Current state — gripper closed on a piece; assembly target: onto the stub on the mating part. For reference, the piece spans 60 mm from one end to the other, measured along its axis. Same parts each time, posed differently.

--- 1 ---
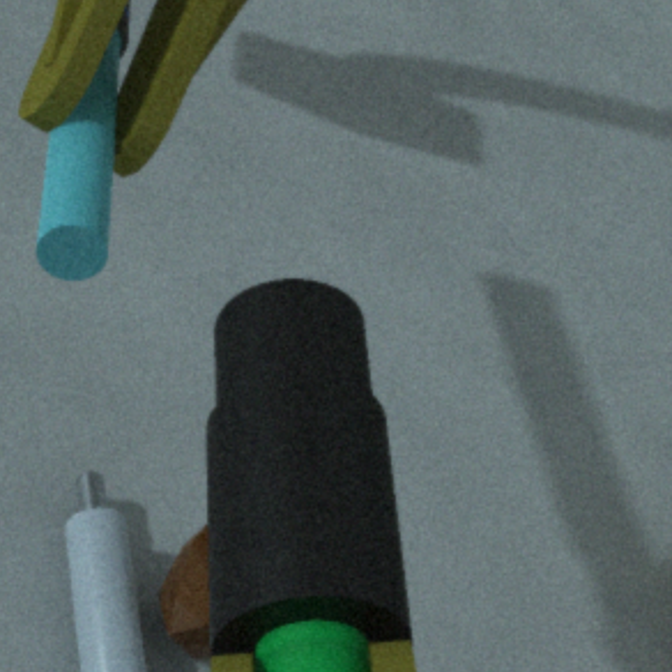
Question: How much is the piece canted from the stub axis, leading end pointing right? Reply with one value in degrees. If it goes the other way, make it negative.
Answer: 0

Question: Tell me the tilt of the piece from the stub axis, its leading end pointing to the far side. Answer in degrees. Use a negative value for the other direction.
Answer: -8

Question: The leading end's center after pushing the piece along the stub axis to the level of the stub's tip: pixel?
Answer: [281, 237]

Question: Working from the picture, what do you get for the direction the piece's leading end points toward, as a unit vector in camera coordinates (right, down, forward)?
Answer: [-0.05, -0.73, 0.68]

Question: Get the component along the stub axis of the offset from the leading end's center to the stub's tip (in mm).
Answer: 17.3

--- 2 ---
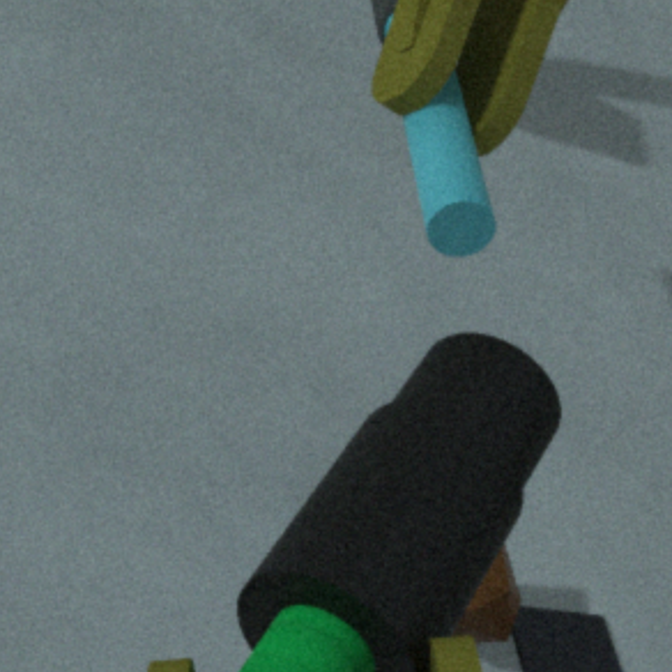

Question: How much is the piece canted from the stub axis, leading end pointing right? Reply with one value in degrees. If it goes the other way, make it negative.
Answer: 31

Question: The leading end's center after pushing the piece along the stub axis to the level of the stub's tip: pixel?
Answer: [459, 255]

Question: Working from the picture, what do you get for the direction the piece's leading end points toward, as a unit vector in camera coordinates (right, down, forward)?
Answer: [0.48, -0.55, 0.68]

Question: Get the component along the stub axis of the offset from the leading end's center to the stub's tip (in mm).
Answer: 26.3

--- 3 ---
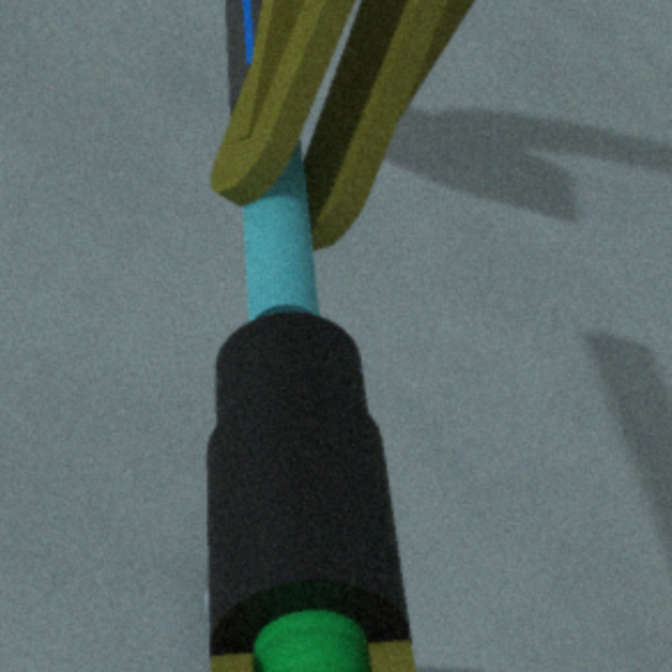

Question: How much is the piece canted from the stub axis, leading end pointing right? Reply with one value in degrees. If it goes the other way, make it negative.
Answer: 0

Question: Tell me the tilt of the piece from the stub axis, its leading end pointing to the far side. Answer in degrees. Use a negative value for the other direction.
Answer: 0

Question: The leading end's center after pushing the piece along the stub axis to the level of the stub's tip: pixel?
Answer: [285, 332]

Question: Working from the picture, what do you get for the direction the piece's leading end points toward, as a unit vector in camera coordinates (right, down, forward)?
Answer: [-0.05, -0.62, 0.79]

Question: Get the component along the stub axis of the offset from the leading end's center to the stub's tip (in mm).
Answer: 6.5

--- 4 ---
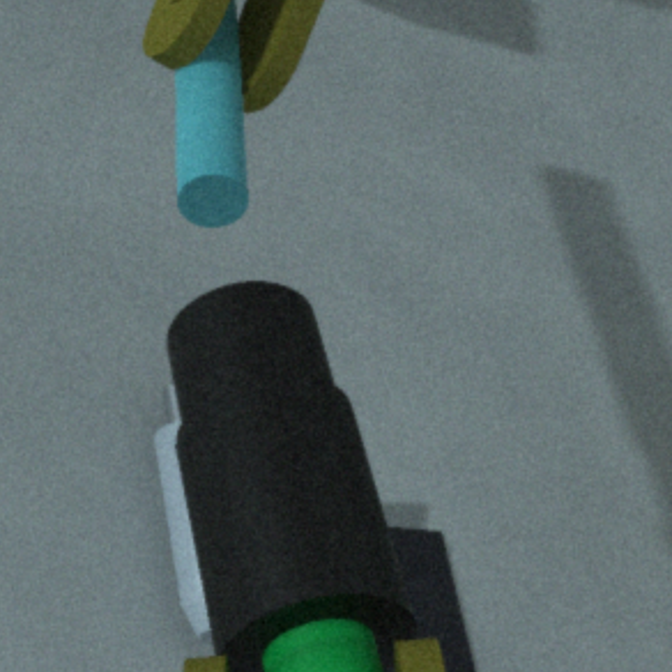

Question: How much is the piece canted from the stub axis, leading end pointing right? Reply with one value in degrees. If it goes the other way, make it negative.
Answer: -8

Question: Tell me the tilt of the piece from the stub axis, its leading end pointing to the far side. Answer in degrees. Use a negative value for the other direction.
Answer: -2

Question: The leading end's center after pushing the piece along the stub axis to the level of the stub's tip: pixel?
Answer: [234, 210]

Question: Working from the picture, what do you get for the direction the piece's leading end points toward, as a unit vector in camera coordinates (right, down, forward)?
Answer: [-0.20, -0.72, 0.66]

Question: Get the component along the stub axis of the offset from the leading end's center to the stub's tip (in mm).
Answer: 20.9

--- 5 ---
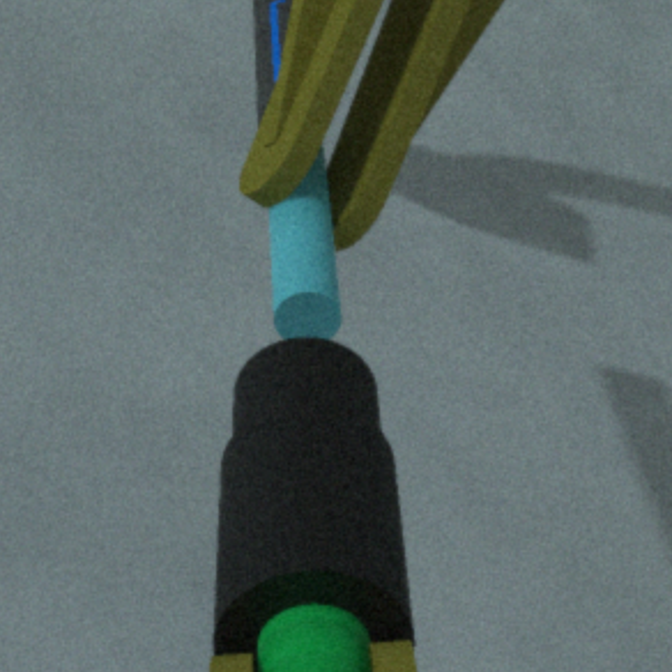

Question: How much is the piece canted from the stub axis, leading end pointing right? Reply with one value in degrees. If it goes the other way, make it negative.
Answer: 1

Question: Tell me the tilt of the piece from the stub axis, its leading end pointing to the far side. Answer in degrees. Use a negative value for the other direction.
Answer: 3

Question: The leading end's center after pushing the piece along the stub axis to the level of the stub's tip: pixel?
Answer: [299, 311]

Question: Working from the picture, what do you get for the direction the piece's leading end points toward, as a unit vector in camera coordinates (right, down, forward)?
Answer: [-0.01, -0.53, 0.85]

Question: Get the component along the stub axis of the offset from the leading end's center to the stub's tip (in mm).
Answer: 17.3

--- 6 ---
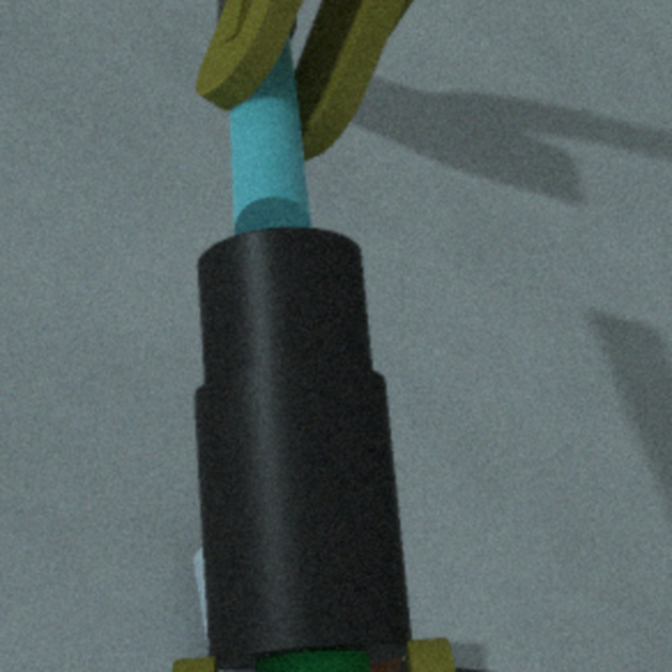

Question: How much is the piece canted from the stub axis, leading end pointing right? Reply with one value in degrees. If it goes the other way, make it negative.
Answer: 0

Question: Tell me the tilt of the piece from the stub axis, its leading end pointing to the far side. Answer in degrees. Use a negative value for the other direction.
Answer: -34

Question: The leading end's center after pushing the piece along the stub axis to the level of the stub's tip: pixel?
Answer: [274, 190]

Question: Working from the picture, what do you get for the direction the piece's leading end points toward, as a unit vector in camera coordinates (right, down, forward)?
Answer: [-0.08, -0.94, 0.34]

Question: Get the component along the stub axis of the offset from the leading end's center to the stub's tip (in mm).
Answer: 13.1

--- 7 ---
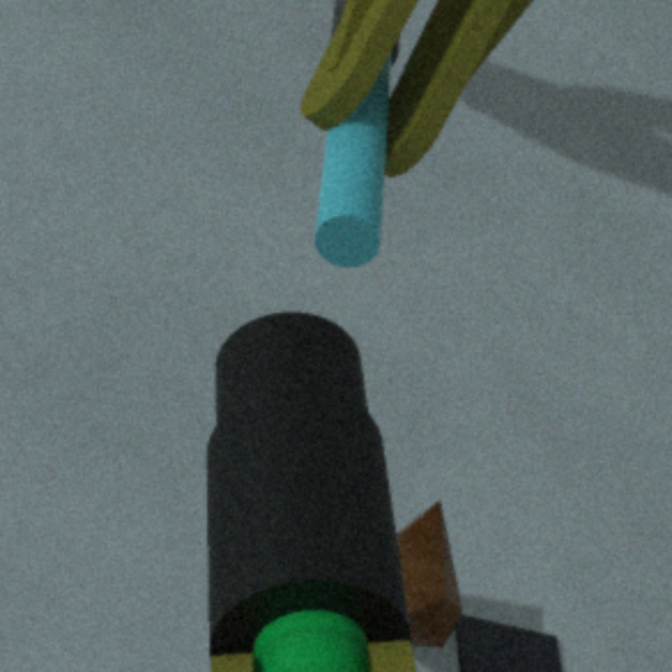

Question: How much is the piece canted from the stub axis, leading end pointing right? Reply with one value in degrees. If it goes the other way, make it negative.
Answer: -8

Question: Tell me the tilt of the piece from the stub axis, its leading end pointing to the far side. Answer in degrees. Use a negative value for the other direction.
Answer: 1

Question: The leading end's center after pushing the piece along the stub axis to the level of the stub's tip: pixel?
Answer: [306, 219]

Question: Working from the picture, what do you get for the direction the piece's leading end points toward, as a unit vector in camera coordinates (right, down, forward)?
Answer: [-0.05, -0.62, 0.79]

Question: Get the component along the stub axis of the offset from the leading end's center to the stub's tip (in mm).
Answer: 30.0

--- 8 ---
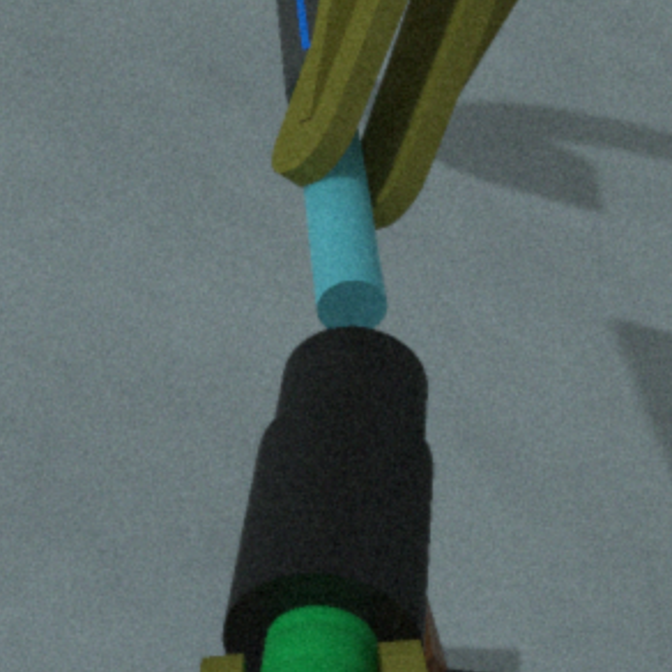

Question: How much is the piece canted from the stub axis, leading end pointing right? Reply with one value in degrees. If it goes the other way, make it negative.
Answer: 9

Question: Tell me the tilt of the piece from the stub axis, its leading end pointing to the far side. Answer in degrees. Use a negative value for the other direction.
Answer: 5

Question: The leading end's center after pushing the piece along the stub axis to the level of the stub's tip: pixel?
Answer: [347, 321]

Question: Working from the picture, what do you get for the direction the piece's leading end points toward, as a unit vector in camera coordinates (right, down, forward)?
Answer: [0.11, -0.56, 0.82]

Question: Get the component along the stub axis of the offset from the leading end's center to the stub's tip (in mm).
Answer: 11.8
